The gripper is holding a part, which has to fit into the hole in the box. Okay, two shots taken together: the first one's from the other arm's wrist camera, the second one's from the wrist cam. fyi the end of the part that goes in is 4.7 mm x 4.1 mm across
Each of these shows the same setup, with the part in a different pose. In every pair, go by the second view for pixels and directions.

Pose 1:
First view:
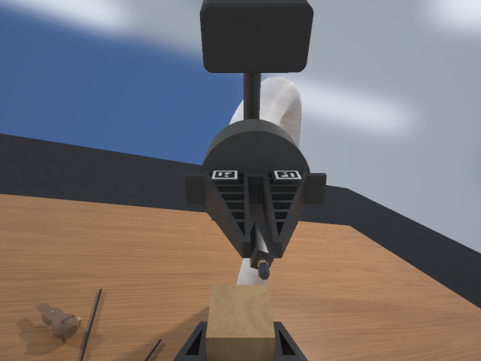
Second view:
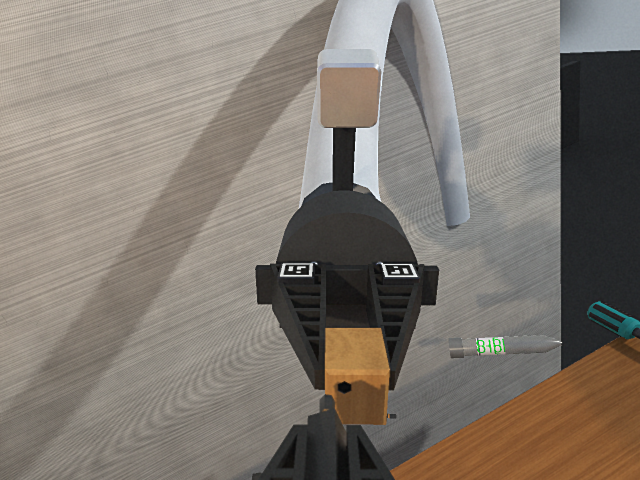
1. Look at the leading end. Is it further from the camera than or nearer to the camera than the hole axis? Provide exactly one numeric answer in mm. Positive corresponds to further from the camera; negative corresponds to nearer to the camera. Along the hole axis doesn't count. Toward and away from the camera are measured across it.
-2.8
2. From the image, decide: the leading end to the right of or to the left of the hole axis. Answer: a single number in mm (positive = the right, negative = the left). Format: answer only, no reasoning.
-5.5
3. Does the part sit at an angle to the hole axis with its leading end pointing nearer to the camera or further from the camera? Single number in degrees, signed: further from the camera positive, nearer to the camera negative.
0
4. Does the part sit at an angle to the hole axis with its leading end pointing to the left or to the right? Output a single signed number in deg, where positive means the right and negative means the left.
0
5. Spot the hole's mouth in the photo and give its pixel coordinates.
[344, 387]

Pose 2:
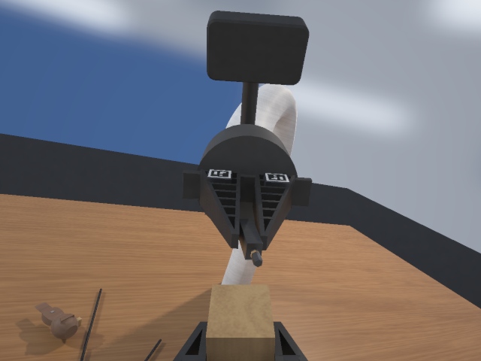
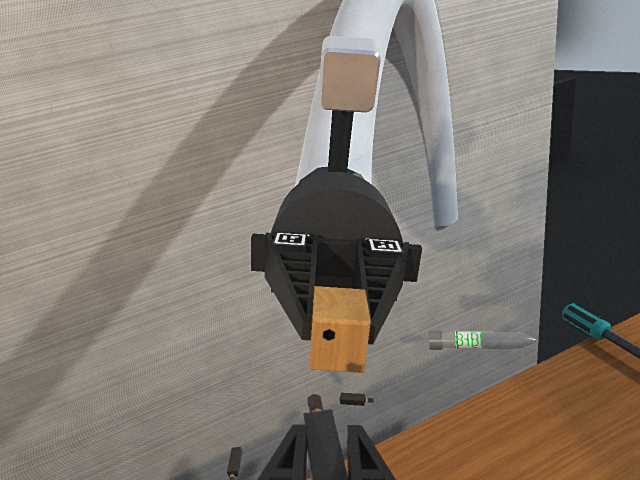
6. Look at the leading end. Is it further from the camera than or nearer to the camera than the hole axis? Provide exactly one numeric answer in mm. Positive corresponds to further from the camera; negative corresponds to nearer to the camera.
4.6
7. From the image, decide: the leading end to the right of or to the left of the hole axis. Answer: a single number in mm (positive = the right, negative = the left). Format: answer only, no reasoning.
-4.5
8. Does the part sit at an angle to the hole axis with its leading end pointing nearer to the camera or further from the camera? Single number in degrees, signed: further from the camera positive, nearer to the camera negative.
-1
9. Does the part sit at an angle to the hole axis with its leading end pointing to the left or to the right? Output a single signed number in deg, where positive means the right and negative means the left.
-9
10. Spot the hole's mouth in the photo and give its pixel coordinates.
[328, 335]
